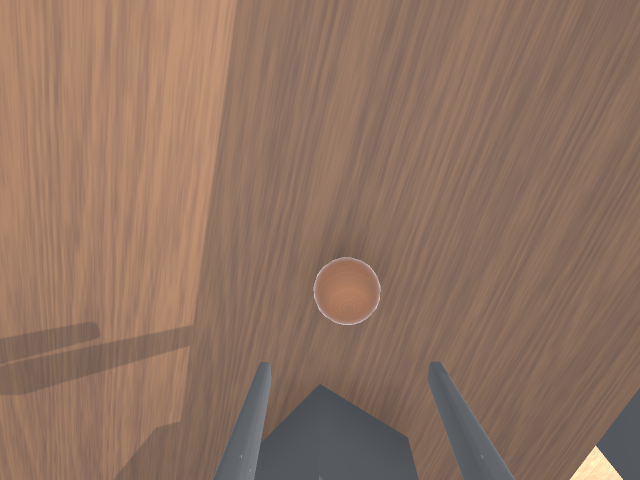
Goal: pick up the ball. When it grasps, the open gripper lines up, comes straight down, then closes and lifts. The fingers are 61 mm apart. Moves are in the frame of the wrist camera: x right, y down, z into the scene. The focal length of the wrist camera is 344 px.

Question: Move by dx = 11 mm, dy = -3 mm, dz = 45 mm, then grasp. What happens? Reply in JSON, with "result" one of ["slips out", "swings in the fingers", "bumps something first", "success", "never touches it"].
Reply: {"result": "never touches it"}

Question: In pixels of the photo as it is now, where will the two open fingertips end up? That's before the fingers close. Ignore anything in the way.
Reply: (305, 332) and (423, 332)

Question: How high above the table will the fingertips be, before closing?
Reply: 26 mm
